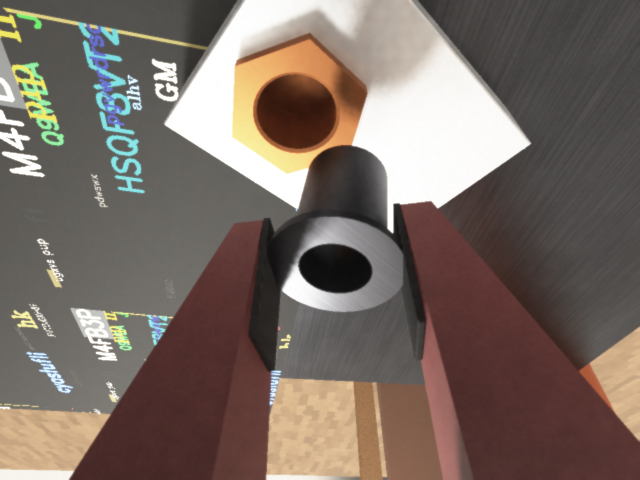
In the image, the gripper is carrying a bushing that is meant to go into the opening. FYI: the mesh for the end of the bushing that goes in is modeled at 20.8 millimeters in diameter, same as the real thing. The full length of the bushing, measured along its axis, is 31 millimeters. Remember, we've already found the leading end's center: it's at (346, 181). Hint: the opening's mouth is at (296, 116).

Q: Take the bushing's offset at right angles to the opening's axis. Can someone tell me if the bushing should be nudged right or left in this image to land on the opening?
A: It should be nudged left.
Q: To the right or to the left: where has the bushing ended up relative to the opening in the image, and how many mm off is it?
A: To the right, 13 mm
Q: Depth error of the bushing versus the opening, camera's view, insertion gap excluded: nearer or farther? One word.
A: farther
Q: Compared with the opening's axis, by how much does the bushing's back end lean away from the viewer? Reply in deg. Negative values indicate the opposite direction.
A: -2
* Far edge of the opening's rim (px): (299, 150)
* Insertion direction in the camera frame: [-0.01, -0.73, 0.68]
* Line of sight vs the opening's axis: 28°
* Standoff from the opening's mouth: 15 mm
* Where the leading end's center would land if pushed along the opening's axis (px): (343, 148)
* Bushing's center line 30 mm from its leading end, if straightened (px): (355, 272)
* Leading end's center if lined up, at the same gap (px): (294, 147)
